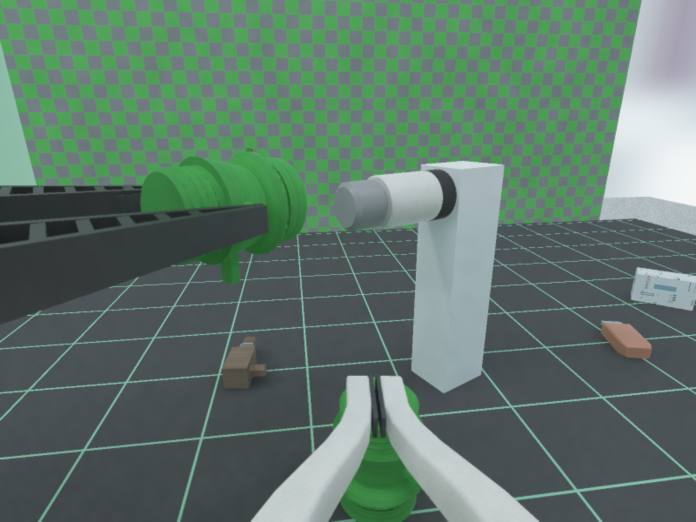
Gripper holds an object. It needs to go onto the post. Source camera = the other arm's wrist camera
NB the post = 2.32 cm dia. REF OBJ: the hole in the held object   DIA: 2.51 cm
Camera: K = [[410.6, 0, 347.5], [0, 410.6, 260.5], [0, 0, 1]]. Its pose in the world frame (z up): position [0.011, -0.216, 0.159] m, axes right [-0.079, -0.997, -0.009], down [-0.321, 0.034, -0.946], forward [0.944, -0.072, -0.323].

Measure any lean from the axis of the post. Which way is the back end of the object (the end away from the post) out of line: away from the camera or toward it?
Toward it
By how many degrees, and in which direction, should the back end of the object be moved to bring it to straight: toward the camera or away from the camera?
18°, away from the camera
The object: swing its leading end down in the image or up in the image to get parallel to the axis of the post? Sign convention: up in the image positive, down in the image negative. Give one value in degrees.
-2
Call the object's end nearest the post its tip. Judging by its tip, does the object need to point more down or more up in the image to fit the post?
down
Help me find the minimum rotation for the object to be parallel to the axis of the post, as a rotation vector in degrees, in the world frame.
[-2, -1, -18]
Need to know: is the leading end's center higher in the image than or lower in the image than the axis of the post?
higher
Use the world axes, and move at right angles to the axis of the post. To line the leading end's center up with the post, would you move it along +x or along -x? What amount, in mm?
0 mm
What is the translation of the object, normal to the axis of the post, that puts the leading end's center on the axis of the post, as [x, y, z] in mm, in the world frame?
[-0.1, -0.1, -7.0]
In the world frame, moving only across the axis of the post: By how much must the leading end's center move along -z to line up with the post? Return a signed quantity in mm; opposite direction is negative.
7
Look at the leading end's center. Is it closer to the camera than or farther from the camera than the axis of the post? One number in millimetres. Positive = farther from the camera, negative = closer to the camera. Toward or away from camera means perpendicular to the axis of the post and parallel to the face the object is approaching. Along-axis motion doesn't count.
-1
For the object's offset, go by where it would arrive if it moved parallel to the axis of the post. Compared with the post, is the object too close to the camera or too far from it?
Too close
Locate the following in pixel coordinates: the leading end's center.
[277, 200]
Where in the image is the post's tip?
[344, 207]
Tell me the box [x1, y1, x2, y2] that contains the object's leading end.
[251, 157, 307, 240]
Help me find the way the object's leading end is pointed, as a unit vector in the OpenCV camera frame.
[0.62, -0.23, 0.75]
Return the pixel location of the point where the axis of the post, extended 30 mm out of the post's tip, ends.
[286, 215]
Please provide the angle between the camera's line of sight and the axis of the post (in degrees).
58
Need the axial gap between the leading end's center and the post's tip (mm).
33
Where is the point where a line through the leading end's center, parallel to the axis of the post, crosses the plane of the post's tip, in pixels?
[343, 192]
